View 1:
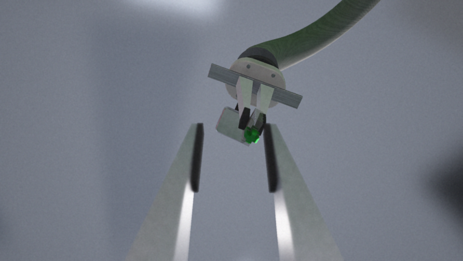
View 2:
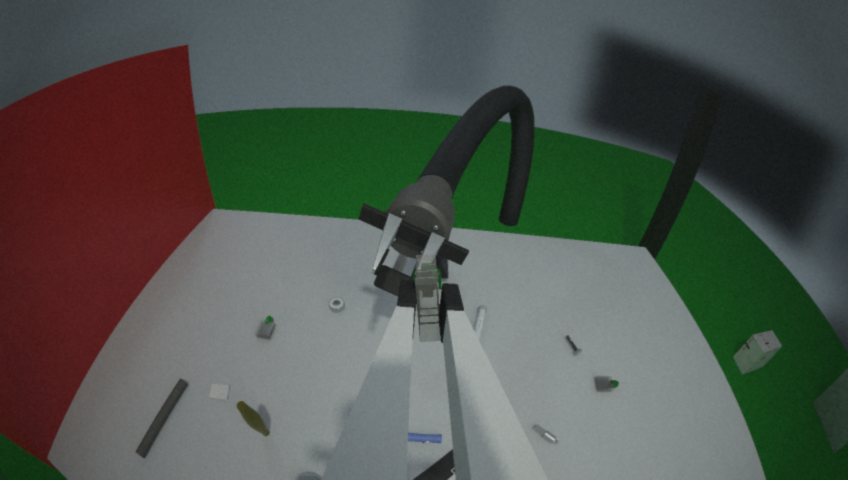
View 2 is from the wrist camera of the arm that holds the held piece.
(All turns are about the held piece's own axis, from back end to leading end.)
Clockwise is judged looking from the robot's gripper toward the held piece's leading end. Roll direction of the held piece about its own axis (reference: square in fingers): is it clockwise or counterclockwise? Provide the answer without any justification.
Counterclockwise
